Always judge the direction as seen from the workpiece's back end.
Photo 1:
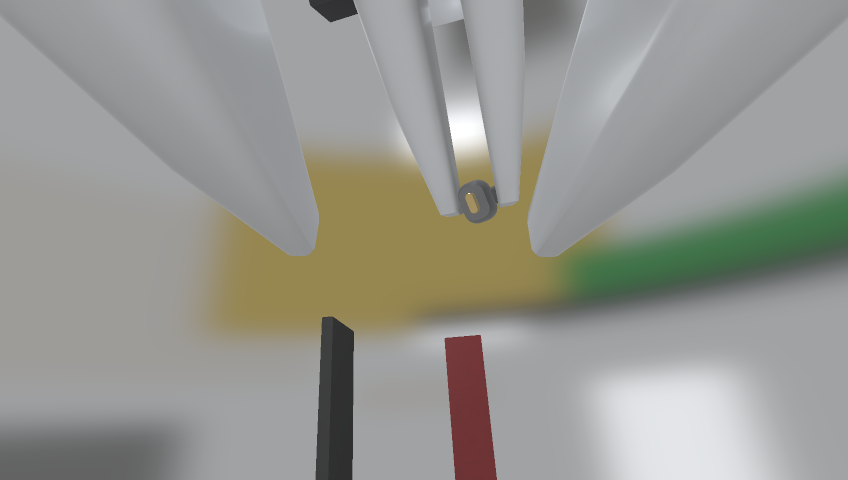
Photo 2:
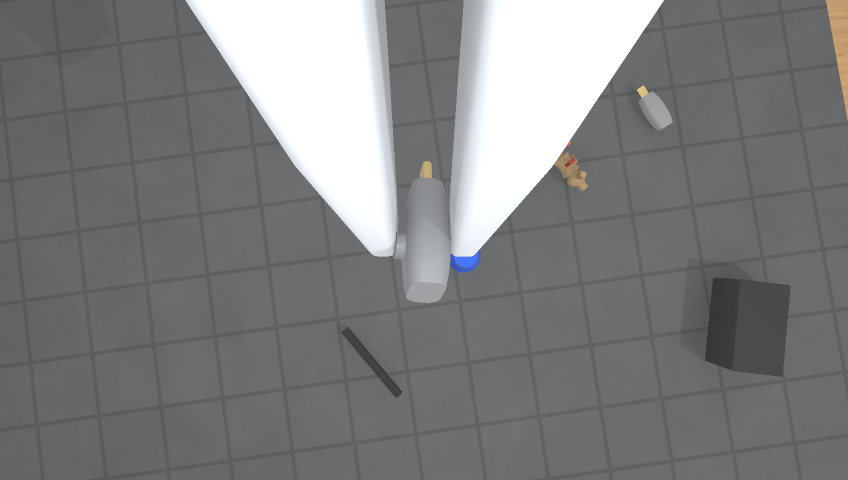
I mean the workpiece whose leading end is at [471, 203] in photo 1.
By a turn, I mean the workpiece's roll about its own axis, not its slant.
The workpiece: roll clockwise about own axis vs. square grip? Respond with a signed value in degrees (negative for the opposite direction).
11

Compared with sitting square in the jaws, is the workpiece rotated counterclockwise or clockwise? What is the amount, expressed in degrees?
11° clockwise
